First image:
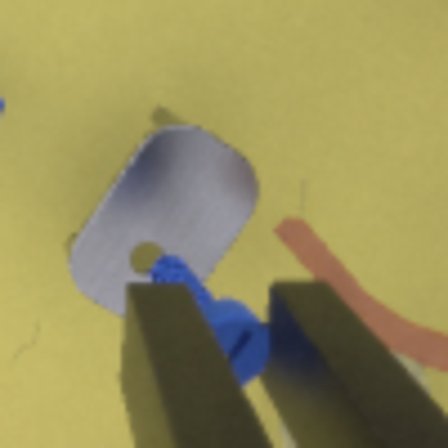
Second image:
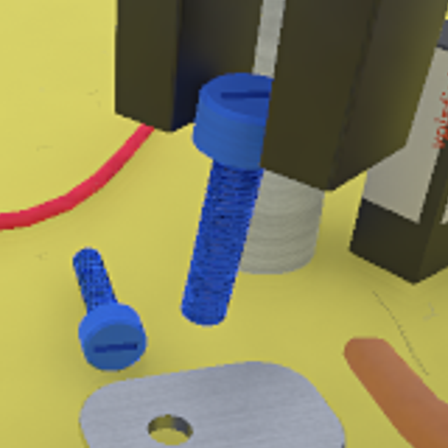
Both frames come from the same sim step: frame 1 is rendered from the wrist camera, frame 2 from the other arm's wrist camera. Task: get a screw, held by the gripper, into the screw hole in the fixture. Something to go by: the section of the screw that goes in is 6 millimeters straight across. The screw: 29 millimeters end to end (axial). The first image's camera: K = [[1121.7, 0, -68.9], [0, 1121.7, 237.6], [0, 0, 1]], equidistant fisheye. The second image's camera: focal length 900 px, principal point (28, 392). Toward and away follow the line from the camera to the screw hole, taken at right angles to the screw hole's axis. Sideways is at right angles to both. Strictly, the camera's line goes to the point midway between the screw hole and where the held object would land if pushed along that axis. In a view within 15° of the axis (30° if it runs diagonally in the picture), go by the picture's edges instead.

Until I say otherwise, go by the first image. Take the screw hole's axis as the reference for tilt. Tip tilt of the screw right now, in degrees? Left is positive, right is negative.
+5°
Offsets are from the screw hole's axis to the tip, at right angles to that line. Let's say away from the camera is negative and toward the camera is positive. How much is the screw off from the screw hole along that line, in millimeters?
+3.9 mm
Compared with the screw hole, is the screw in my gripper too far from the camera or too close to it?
It's too close to the camera.
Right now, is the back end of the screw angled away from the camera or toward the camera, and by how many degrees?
Away from the camera, 3 degrees
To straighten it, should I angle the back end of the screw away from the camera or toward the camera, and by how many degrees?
Toward the camera, 3 degrees
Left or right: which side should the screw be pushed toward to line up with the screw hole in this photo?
left
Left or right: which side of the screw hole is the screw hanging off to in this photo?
right
